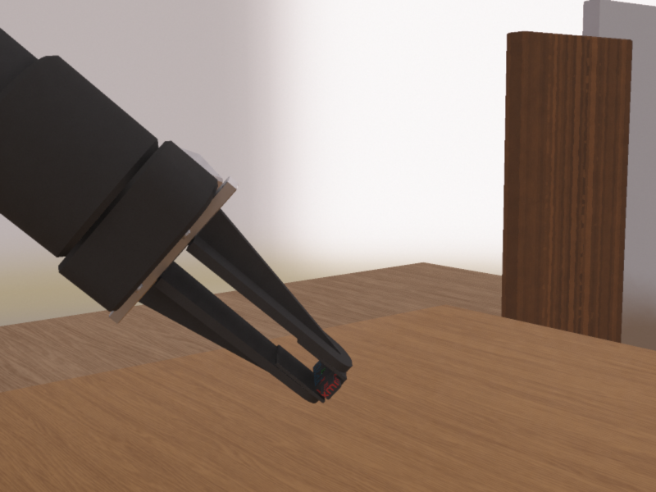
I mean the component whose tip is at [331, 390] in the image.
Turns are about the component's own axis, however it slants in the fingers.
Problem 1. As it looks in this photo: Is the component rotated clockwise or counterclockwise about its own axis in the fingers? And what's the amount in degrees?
0.0°
